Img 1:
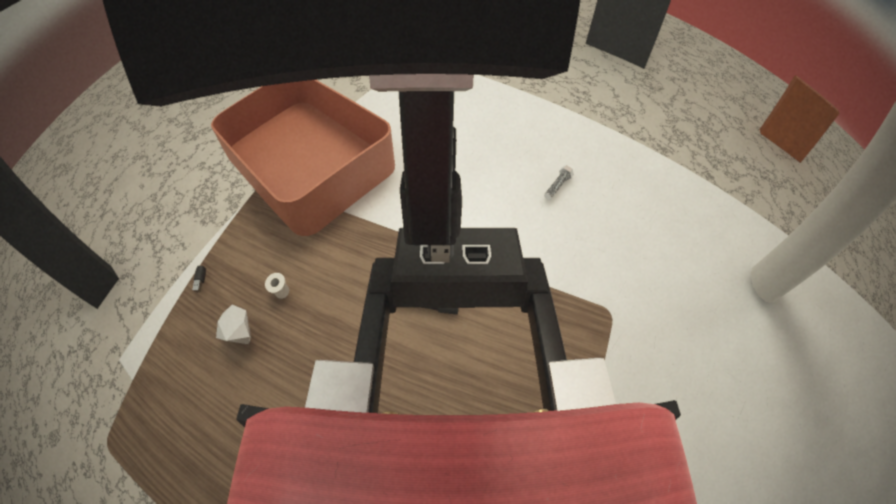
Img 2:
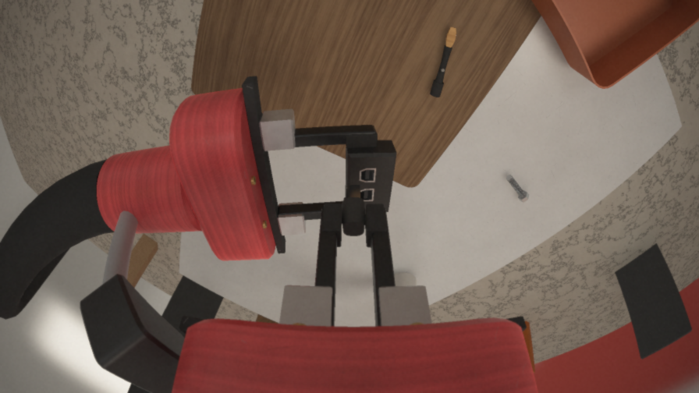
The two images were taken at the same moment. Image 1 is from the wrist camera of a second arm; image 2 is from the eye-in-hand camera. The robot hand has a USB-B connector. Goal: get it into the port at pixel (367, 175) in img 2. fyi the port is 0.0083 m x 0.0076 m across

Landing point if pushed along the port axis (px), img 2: [351, 179]
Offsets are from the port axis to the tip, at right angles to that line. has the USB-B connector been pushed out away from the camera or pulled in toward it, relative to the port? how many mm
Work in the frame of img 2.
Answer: pushed out away from the camera, 0.9 mm
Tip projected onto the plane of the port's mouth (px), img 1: [441, 273]
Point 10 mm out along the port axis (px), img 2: [369, 186]
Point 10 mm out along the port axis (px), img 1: [433, 233]
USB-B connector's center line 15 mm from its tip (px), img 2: [353, 208]
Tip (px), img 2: [353, 189]
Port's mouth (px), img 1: [434, 254]
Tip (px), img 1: [440, 253]
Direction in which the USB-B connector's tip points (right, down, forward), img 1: [-0.02, 0.65, 0.76]
